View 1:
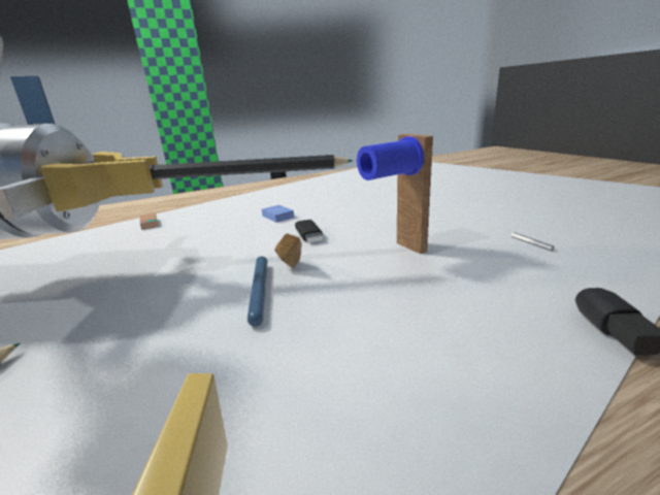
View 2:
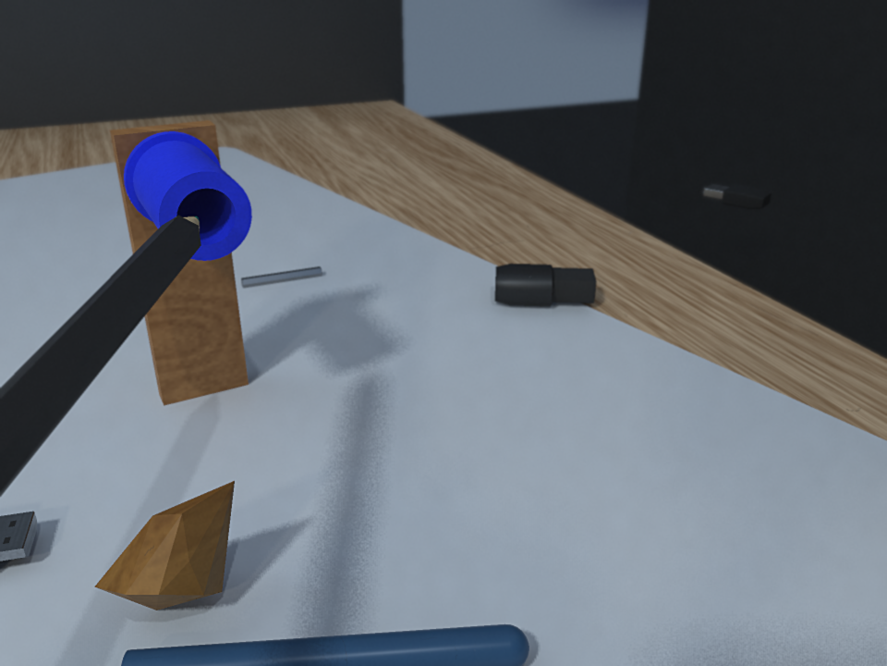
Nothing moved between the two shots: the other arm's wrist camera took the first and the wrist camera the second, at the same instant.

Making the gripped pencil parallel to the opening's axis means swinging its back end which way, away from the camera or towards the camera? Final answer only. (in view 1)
towards
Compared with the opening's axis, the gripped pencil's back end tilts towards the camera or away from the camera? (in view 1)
away
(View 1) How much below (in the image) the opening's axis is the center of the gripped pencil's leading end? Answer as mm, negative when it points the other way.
-3
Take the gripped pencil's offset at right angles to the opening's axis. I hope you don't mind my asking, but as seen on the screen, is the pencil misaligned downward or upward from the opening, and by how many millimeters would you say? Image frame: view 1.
Upward, 3 mm
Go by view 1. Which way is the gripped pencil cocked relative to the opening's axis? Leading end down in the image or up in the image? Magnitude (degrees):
6° down
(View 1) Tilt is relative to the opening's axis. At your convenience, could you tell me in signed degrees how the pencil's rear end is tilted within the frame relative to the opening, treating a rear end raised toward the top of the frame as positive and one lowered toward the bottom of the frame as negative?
+6°
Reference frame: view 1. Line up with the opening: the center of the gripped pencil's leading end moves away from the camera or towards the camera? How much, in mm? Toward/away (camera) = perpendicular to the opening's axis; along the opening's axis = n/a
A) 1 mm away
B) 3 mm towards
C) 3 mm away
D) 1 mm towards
B
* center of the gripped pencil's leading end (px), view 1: (352, 160)
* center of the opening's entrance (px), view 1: (366, 163)
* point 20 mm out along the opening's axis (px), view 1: (341, 168)
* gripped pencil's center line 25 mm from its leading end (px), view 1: (315, 162)
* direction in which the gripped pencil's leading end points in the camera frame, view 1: [1.00, -0.06, 0.02]
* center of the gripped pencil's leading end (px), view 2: (196, 218)
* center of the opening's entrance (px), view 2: (206, 217)
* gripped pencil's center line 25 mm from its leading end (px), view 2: (163, 255)
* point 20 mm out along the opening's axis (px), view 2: (227, 241)
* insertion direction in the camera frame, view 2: [-0.48, -0.40, 0.78]
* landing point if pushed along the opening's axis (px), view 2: (188, 209)
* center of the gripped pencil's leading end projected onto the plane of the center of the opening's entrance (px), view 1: (362, 158)
